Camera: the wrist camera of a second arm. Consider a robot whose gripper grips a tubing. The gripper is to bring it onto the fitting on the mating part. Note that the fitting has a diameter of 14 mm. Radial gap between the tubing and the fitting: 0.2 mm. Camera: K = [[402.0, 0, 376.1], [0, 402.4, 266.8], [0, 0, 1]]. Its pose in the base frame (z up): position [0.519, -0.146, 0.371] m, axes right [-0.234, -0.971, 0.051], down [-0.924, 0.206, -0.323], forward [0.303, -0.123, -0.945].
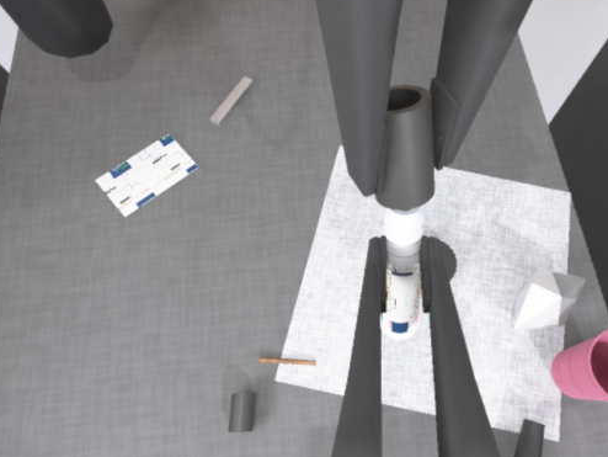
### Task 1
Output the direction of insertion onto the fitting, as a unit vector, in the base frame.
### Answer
[-0.32, 0.00, -0.95]
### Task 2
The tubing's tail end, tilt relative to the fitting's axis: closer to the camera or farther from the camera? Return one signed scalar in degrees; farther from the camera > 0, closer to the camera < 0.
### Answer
+8.7
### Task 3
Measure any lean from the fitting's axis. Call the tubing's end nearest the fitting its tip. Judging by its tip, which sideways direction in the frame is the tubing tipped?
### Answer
Right
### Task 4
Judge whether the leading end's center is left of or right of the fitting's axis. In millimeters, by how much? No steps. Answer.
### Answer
0 mm
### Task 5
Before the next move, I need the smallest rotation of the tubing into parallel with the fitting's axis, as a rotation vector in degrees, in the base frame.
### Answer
[4, -10, -1]
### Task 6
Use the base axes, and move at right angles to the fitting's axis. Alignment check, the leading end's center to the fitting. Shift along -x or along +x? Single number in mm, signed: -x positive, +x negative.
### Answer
0
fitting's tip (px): [404, 203]
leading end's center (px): [404, 192]
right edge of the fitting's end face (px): [421, 204]
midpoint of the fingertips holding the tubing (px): [400, 170]
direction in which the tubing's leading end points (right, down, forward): [0.14, 0.71, 0.69]
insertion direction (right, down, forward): [0.03, 0.60, 0.80]
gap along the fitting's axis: 5 mm
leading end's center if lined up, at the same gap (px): [404, 192]
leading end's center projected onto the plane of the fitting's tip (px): [404, 203]
